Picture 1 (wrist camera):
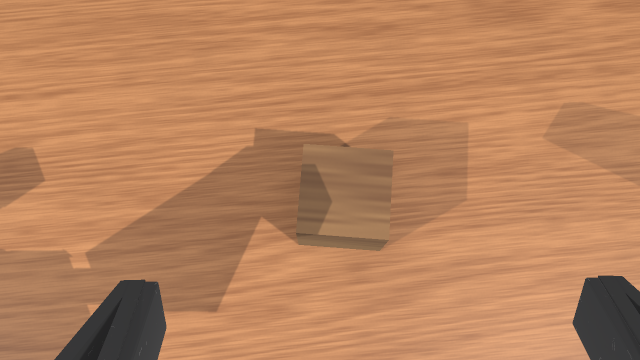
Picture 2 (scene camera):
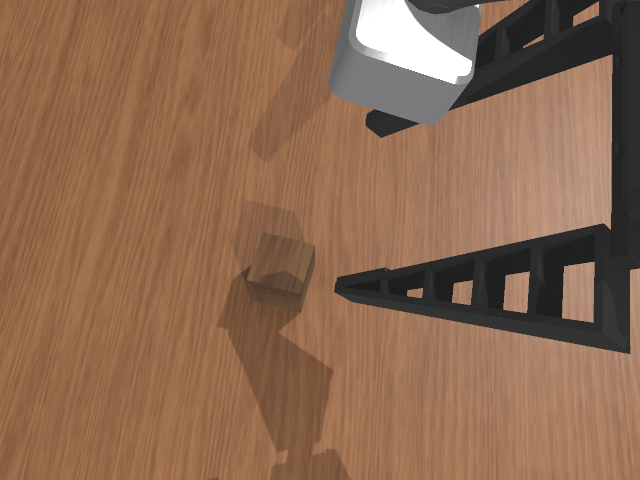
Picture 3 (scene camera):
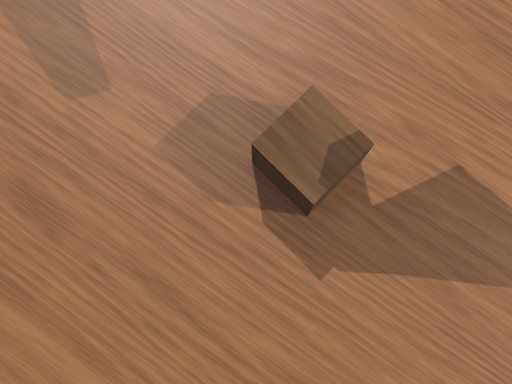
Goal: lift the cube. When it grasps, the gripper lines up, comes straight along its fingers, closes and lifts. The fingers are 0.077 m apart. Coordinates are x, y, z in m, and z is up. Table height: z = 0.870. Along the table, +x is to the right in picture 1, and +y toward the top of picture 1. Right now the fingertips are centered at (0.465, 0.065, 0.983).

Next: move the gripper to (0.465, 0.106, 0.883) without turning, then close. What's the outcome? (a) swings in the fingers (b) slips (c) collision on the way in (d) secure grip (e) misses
d

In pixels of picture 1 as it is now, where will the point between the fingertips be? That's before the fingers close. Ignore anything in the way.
(345, 196)

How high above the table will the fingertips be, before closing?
0.013 m

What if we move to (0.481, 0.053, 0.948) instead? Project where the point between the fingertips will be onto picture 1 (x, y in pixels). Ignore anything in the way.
(428, 359)
